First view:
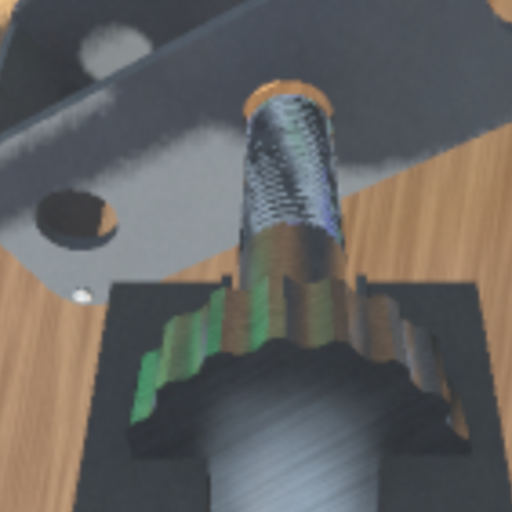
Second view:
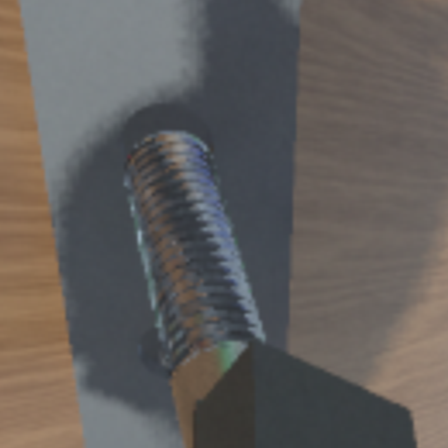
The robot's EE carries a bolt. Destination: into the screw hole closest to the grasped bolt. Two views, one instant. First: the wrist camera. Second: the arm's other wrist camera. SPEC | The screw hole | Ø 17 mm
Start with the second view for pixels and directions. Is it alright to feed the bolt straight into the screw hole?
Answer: No. Swing the bolt's tail end 13° to the left and 7° toward the viewer, pivoting on its tip. Shift the bolt 0.5 mm to the left and 0.6 mm toward the viewer. Then slide it straight in.
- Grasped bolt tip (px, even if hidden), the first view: [289, 131]
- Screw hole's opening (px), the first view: [288, 117]
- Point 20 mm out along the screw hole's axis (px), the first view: [287, 187]
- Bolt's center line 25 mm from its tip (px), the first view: [291, 192]
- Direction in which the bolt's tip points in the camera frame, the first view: [-0.01, -0.46, 0.89]
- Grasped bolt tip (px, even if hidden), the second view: [167, 163]
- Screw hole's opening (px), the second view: [166, 145]
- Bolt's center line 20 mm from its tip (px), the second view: [187, 241]
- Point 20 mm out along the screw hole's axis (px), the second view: [160, 208]
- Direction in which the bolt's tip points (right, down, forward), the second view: [-0.21, -0.75, 0.63]
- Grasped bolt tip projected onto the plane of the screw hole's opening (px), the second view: [168, 148]
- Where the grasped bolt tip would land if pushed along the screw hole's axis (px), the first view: [290, 114]
